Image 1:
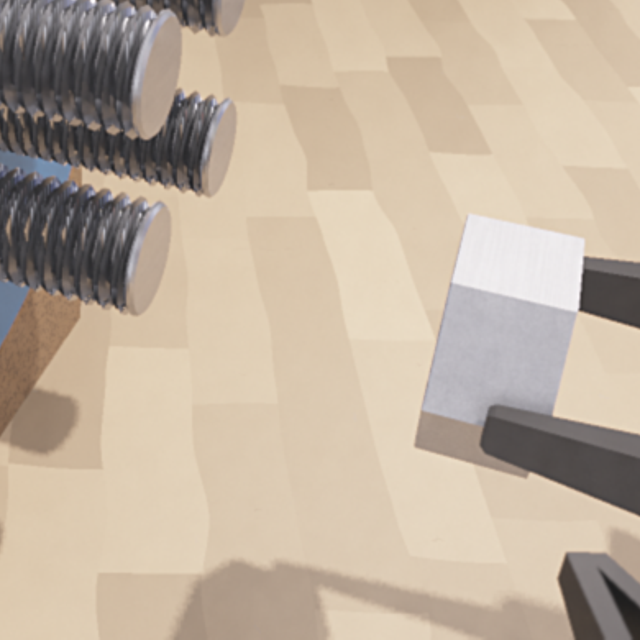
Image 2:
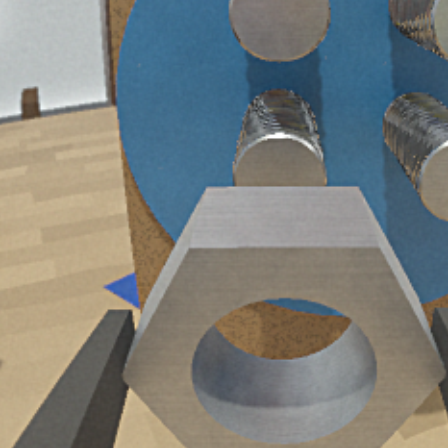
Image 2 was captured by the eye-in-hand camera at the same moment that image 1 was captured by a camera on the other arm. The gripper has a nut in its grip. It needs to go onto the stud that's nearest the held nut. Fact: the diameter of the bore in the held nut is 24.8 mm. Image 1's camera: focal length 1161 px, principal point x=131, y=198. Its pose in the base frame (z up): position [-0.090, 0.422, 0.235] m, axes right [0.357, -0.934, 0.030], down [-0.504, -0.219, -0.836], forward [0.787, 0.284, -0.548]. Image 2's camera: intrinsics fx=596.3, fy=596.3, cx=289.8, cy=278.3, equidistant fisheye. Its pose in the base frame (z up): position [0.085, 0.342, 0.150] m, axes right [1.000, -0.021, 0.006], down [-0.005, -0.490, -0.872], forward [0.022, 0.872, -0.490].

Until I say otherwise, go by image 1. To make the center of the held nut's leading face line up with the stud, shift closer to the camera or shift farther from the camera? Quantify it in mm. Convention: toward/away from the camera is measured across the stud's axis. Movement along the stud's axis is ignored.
0.2 mm closer
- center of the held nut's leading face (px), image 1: x=439, y=331
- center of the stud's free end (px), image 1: x=153, y=260
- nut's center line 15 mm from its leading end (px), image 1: x=524, y=352
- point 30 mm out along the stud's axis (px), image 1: x=301, y=297
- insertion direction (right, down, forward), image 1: [-0.93, -0.22, 0.28]
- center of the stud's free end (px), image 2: x=279, y=179
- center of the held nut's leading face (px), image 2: x=282, y=298
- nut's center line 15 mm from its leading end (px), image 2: x=283, y=353
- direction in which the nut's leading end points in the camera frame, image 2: [-0.02, -0.49, 0.87]
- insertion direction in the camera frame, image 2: [-0.02, -0.49, 0.87]
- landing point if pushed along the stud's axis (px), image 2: x=280, y=179
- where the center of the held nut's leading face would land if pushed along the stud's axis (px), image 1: x=153, y=260

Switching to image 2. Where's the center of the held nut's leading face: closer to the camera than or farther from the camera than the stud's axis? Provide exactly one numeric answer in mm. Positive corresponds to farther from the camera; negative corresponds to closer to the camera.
0.1
